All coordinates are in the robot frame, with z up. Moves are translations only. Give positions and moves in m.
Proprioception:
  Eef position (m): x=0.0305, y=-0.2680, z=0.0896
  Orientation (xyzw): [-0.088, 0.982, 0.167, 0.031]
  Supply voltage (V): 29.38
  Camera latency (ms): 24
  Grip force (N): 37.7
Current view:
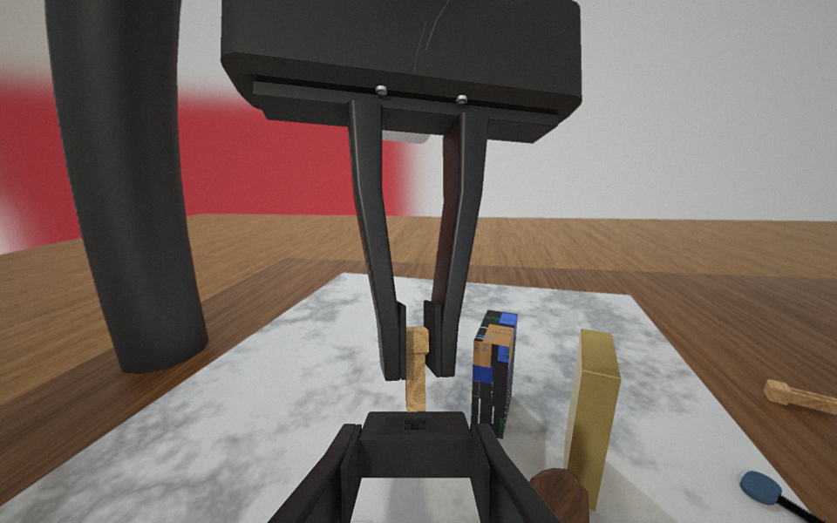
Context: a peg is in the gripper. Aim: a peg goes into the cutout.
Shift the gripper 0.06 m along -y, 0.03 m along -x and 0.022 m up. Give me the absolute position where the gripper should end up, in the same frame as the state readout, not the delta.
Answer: x=0.0005, y=-0.3280, z=0.1116
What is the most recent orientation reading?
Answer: [-0.088, 0.982, 0.167, 0.031]
